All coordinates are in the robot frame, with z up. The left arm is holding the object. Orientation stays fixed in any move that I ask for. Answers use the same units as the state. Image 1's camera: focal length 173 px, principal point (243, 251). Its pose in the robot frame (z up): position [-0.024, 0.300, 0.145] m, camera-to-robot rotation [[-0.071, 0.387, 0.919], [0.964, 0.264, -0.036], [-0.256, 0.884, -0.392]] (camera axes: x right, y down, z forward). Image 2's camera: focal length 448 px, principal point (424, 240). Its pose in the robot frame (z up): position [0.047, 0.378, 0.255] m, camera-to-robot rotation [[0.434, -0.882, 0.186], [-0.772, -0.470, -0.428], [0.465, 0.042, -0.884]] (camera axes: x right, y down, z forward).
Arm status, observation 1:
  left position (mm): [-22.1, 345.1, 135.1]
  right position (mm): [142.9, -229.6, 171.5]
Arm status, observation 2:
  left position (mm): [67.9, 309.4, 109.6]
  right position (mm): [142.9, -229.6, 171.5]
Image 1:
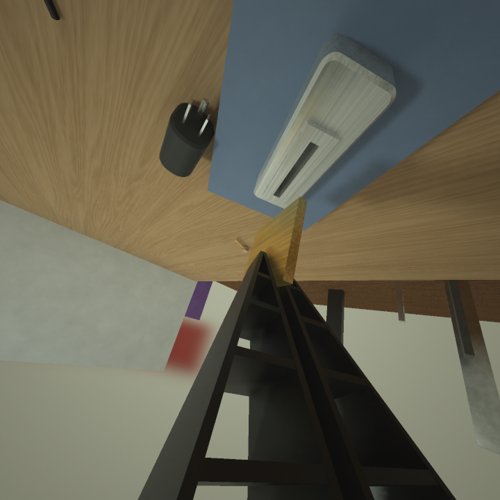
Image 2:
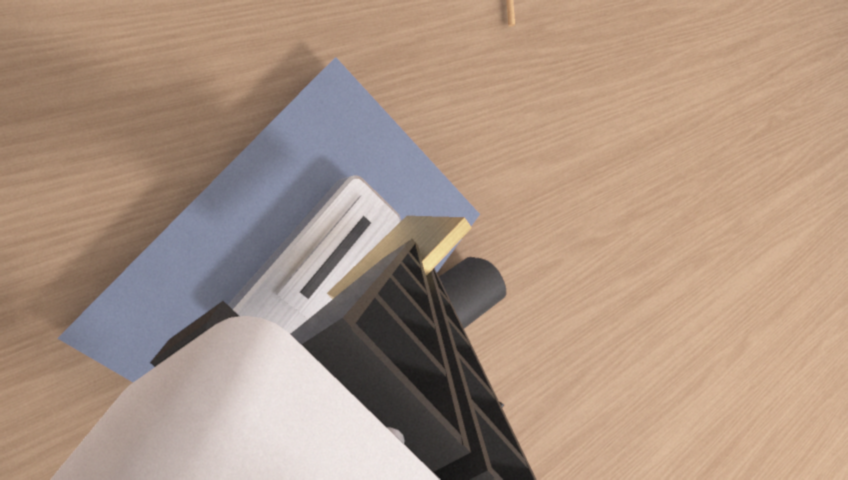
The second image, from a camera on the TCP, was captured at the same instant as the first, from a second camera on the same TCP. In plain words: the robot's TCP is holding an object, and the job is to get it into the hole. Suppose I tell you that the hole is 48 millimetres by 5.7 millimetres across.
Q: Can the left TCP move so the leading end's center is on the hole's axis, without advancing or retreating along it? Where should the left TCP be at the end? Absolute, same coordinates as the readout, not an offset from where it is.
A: [63.9, 312.2, 109.6]
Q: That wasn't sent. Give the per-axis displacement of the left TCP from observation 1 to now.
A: [90.0, -35.7, -25.5]
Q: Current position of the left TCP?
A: [67.9, 309.4, 109.6]
